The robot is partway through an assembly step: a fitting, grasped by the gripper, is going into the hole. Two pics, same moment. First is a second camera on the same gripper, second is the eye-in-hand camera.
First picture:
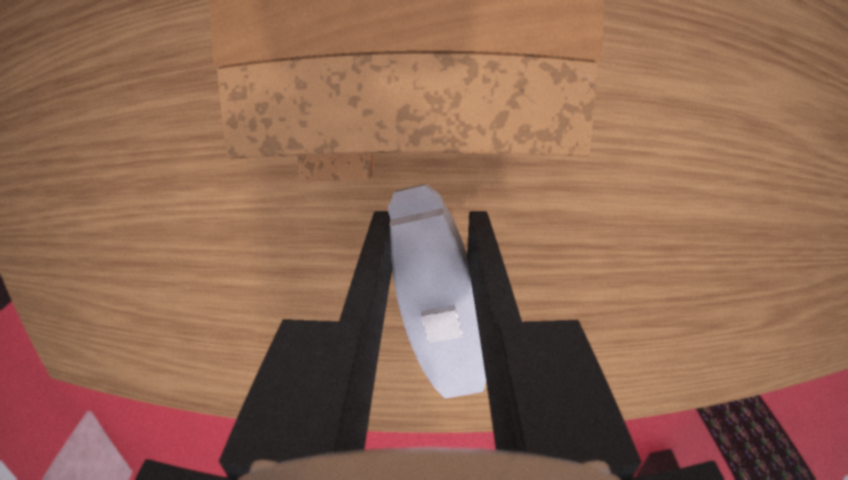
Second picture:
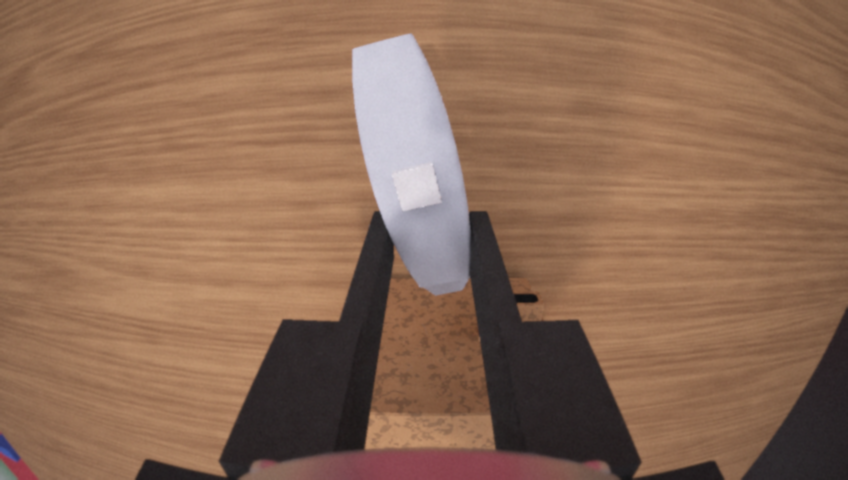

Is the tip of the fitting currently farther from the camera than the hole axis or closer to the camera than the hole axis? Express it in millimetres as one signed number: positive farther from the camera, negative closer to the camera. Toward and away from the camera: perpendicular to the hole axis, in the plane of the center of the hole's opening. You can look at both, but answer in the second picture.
-3.7
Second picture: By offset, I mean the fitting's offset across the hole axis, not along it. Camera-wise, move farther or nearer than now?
Farther
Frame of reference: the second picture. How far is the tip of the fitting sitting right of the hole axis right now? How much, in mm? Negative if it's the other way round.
-21.9
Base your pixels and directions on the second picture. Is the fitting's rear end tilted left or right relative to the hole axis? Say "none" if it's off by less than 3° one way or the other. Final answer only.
left
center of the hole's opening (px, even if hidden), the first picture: [337, 176]
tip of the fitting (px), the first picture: [410, 187]
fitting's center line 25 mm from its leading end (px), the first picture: [429, 259]
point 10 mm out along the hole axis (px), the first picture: [340, 207]
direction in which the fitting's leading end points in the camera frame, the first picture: [-0.23, -0.88, -0.42]
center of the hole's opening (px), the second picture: [511, 298]
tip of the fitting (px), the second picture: [448, 290]
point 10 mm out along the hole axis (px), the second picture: [514, 273]
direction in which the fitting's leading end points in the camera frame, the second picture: [0.23, 0.88, 0.41]
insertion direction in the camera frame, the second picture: [0.00, 0.90, 0.43]
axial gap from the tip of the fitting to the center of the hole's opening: 3.7 mm
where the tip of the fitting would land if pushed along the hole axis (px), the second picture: [448, 299]
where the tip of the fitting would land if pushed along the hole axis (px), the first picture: [410, 176]
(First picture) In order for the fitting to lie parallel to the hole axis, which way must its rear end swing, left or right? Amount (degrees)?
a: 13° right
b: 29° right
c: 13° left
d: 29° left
c
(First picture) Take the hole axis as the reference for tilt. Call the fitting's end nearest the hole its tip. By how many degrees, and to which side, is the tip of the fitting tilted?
13° to the left
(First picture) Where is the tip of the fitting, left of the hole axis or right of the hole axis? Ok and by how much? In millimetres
21.9 mm right
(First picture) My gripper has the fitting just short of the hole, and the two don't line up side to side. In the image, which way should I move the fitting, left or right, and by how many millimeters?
Left, 21.9 mm
